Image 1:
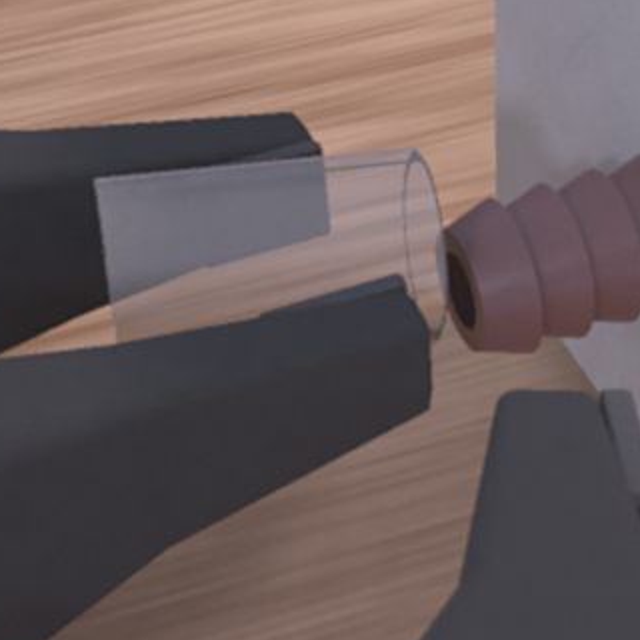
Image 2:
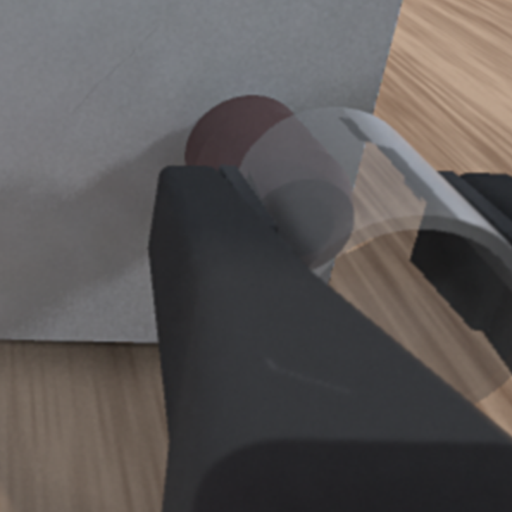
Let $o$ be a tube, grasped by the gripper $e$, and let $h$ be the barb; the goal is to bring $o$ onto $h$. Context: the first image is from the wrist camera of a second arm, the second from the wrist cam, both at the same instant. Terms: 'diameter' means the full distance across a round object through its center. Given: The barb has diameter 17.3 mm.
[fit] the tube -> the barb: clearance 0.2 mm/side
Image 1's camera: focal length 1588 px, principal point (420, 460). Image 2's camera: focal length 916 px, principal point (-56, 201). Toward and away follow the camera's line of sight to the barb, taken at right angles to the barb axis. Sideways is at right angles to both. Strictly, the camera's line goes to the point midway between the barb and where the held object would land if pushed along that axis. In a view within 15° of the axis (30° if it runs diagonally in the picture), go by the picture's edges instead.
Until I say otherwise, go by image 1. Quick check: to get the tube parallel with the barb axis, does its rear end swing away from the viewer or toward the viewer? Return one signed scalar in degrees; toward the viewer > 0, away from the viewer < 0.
+4
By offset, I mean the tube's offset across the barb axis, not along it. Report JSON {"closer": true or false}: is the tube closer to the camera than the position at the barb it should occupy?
{"closer": true}
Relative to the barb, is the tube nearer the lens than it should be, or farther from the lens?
Nearer
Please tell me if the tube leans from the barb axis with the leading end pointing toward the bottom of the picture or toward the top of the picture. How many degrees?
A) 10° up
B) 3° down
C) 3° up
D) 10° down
D
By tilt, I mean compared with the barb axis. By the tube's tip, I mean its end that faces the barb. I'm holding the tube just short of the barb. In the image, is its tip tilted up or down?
Down
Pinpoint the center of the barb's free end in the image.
(459, 291)
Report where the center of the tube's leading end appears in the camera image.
(424, 247)
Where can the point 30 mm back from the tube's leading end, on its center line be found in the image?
(128, 279)
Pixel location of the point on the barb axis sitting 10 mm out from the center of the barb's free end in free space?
(371, 317)
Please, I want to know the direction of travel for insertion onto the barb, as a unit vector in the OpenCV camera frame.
[0.93, -0.30, 0.23]
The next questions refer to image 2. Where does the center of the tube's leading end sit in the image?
(323, 189)
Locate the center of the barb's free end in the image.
(299, 227)
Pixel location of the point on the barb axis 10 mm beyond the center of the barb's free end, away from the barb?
(329, 269)
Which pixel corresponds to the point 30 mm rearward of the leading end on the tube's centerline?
(402, 312)
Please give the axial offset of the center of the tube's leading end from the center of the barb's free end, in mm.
3.8 mm
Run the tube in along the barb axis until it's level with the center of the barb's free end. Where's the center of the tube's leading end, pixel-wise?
(311, 175)
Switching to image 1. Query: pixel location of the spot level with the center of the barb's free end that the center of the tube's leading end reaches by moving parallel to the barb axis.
(458, 237)
